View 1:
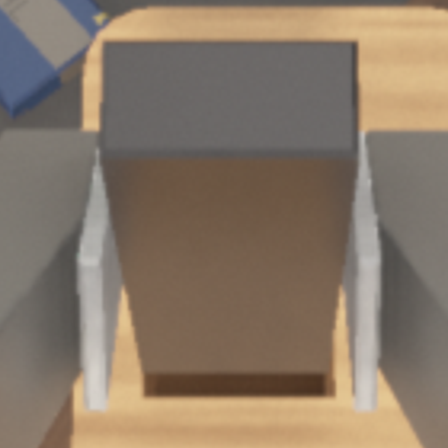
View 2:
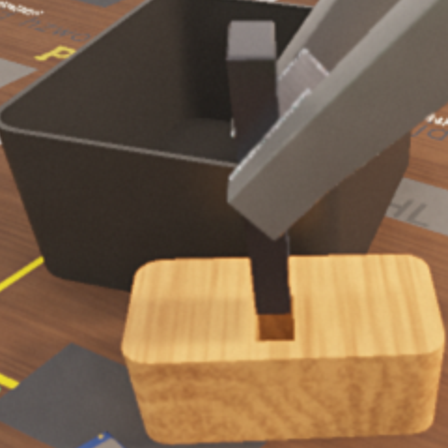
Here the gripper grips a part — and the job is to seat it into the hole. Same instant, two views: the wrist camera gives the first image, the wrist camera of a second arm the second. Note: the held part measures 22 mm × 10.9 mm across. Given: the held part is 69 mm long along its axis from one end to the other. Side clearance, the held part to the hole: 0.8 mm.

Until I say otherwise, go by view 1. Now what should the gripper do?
It's lined up and straight, so slide it straight in.
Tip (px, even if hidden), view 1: (235, 329)
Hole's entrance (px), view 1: (238, 349)
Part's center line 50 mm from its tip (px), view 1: (231, 177)
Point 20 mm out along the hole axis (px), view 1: (237, 301)
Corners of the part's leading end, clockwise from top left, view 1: (148, 290), (322, 291), (323, 369), (146, 368)
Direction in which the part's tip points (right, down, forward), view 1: [0.00, 0.33, 0.94]
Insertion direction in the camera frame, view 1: [0.00, 0.33, 0.94]
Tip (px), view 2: (273, 294)
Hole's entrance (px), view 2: (274, 317)
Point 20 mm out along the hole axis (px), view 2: (270, 261)
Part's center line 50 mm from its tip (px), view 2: (258, 124)
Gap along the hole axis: 9 mm
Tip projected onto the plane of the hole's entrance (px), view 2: (275, 318)
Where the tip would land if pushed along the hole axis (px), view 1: (235, 350)
